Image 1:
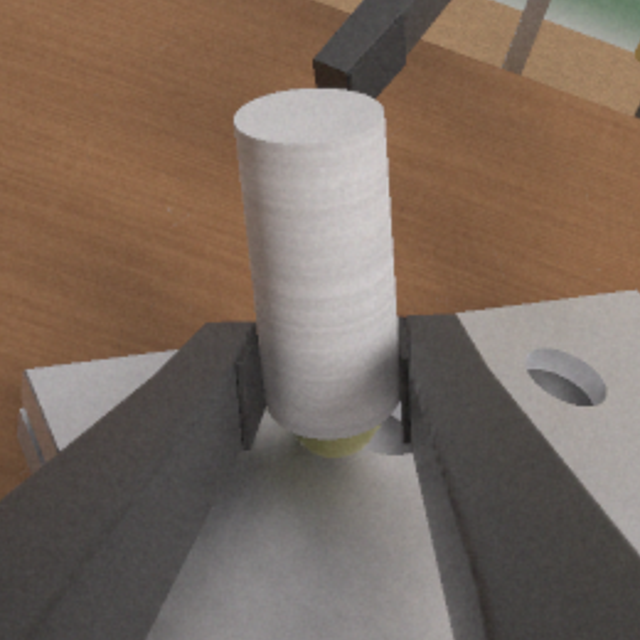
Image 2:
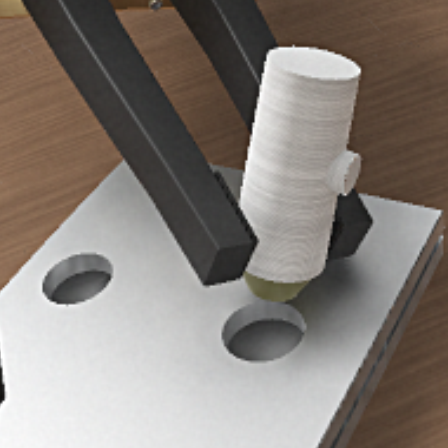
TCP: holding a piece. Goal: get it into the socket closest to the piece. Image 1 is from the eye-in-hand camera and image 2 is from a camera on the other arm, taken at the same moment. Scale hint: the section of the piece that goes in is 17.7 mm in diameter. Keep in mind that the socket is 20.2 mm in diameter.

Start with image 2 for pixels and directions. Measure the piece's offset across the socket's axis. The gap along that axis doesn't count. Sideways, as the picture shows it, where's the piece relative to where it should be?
Too far right

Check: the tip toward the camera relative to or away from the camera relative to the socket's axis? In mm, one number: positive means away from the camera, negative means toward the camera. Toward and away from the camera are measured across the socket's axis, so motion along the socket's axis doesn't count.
12.0

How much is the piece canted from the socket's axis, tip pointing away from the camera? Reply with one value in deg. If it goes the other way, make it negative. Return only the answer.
-8.1

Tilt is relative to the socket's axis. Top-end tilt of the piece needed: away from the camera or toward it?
The top end needs tilting 8.1° toward the camera.
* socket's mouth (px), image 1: [380, 416]
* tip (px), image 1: [337, 432]
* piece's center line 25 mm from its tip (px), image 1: [327, 316]
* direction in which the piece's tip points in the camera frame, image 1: [0.01, 0.83, 0.56]
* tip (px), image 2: [272, 286]
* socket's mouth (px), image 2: [263, 330]
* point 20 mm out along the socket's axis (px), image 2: [250, 269]
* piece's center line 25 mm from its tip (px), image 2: [288, 198]
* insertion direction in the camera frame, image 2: [0.08, 0.70, 0.71]
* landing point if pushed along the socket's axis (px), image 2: [273, 293]
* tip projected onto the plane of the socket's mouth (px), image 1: [333, 440]

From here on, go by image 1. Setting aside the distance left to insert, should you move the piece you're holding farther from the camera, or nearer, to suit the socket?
Farther

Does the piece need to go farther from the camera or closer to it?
Farther from the camera, by 11.0 mm.
